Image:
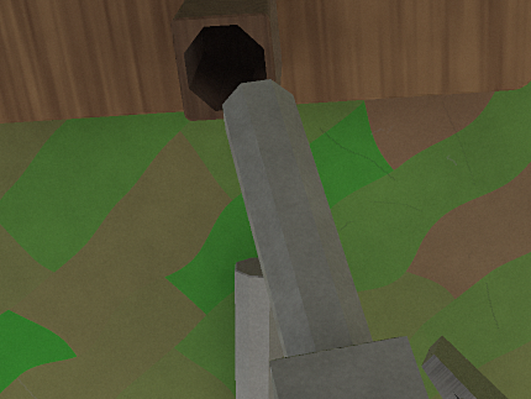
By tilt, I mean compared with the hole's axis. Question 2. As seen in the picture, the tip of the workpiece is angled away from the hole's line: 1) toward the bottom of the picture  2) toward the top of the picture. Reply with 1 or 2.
2

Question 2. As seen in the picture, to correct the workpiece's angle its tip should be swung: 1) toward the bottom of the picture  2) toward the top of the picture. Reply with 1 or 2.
1

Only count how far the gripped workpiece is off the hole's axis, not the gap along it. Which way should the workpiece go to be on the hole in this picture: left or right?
left

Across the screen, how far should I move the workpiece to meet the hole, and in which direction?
6 mm to the left

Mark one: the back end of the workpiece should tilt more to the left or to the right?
left

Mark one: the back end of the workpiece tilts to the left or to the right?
right

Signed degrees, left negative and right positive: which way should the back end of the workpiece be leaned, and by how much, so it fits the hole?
-11°

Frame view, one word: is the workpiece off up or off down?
down

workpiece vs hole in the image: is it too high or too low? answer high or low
low

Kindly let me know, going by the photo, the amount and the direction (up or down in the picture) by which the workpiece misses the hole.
Down, 6 mm
